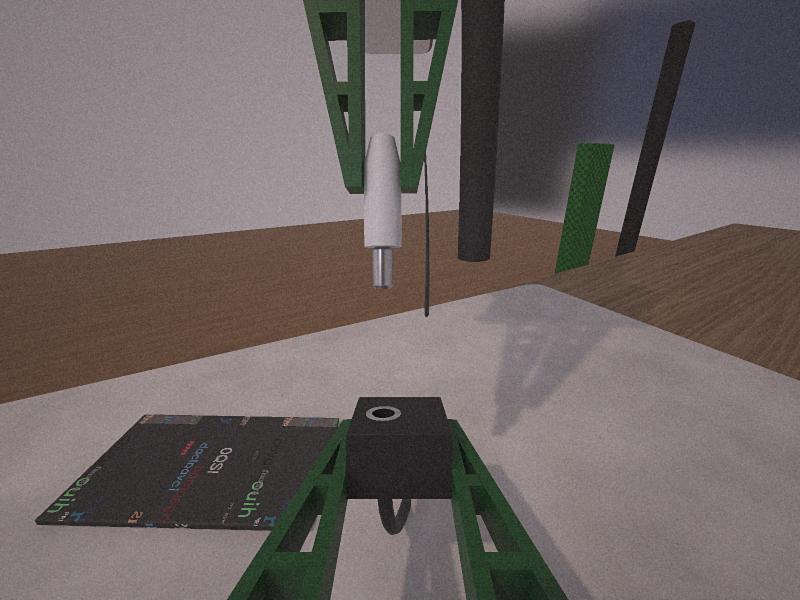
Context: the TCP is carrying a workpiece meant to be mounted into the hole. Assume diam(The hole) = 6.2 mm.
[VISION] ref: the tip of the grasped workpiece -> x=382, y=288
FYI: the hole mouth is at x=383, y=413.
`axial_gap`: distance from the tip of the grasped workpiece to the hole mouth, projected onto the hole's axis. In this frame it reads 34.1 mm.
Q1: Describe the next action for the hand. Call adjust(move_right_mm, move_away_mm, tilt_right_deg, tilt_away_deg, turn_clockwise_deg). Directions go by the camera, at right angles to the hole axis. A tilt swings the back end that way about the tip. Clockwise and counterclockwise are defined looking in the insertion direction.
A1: adjust(0.0, 0.0, 0, 0, 0)
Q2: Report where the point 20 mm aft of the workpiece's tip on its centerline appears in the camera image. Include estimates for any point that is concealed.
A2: x=382, y=212
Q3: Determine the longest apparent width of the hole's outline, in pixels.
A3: 23
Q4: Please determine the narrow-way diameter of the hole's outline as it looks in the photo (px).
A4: 9
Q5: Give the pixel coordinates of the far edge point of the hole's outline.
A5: x=383, y=408
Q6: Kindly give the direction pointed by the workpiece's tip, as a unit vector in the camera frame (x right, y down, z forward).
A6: [0.00, 1.00, 0.06]
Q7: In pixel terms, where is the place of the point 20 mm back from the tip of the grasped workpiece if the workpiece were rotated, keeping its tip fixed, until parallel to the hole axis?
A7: x=382, y=212
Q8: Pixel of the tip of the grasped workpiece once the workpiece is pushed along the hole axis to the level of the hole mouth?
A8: x=383, y=413
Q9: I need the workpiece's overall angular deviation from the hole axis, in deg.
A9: 0
